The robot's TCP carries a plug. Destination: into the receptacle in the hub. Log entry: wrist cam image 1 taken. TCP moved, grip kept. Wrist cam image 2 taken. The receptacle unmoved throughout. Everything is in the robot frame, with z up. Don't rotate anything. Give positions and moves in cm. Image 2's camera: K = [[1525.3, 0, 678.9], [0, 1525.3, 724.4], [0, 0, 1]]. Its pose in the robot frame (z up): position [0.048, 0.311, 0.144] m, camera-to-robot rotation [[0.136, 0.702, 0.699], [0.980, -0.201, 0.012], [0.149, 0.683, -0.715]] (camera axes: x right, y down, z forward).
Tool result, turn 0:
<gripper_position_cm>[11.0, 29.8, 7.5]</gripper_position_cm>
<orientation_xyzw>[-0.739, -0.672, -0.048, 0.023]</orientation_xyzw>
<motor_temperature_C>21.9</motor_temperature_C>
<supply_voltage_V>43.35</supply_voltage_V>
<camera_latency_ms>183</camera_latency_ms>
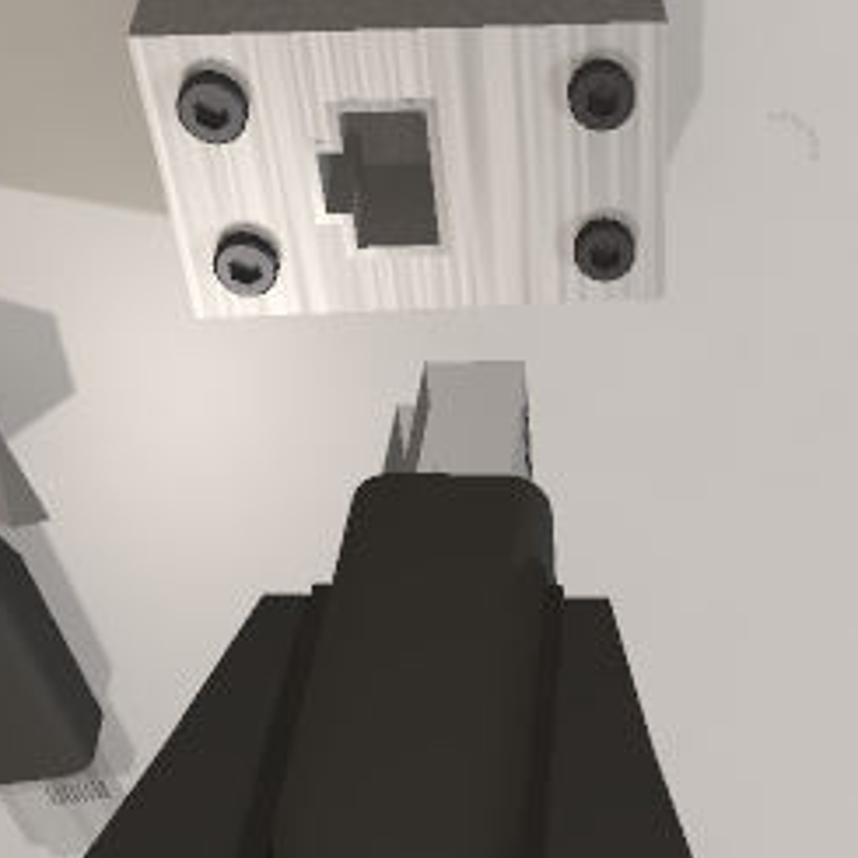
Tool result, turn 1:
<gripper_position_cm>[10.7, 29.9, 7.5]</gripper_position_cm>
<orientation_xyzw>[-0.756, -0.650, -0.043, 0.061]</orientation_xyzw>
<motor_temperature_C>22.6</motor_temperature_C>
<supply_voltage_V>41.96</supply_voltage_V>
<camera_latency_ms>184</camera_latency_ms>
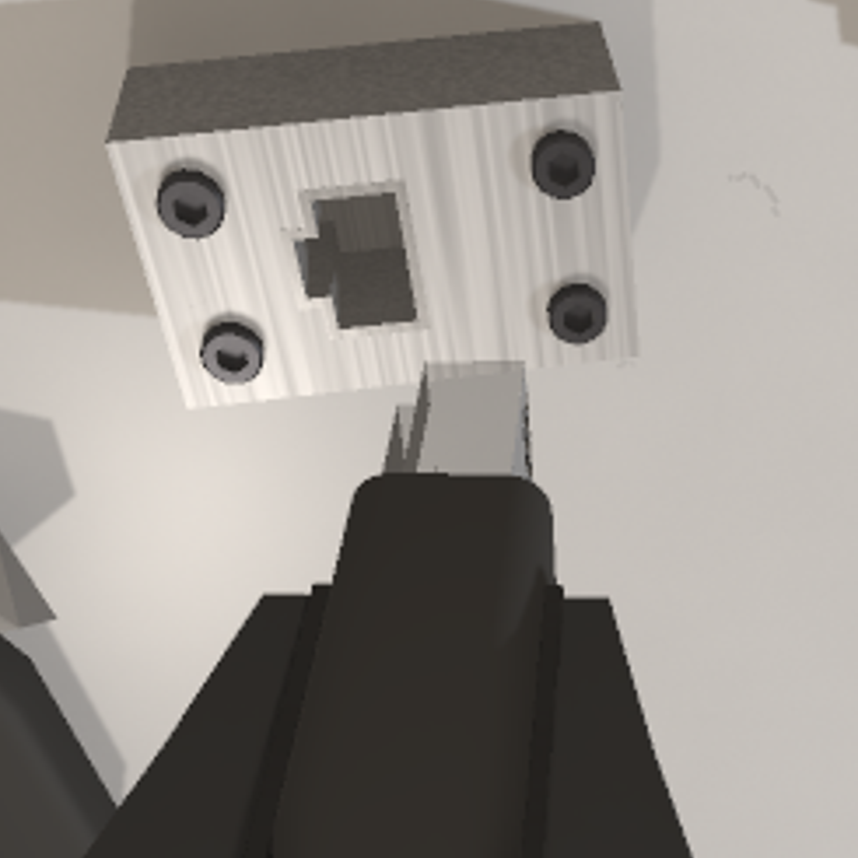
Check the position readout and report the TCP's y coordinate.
29.9
